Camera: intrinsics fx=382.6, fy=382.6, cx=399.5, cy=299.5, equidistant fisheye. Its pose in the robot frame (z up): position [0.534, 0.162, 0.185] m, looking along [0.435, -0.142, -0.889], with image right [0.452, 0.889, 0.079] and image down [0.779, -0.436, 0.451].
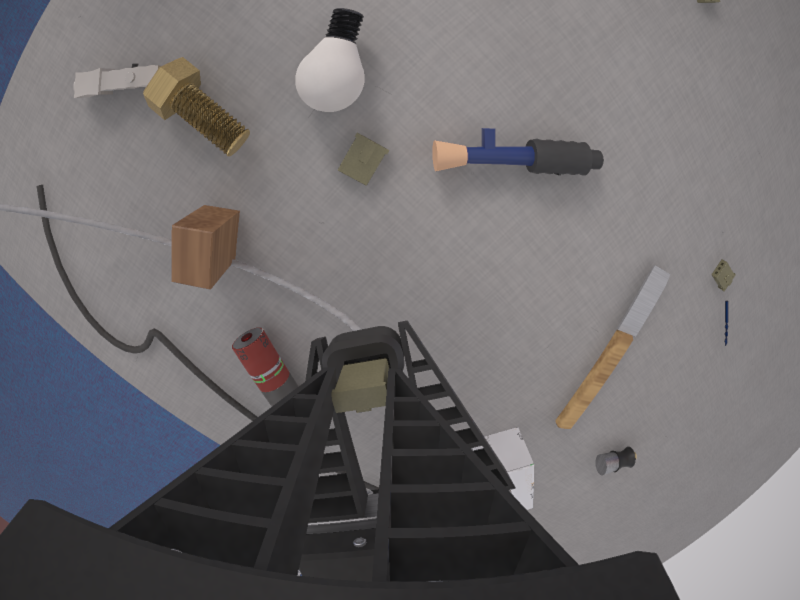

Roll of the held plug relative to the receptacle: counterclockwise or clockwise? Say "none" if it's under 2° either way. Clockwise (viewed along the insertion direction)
none

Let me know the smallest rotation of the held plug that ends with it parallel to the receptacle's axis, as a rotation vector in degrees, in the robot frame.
[-5, -6, -1]

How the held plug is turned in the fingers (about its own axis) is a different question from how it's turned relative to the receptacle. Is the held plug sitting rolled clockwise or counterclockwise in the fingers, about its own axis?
counterclockwise

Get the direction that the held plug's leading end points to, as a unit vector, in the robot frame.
[0.21, 0.01, -0.98]

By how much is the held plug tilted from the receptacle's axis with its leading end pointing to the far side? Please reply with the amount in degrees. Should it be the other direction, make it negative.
-8

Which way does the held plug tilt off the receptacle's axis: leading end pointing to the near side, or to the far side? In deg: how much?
near side, 8°
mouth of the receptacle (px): (367, 366)
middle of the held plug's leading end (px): (366, 370)
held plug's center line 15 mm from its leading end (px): (361, 391)
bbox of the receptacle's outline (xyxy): [343, 352, 391, 379]
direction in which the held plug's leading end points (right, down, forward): [0.03, -0.28, 0.96]
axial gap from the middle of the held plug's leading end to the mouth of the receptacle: 4.0 mm
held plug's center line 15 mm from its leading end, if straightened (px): (363, 386)
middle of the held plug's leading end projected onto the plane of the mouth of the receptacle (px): (367, 366)
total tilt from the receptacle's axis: 8°
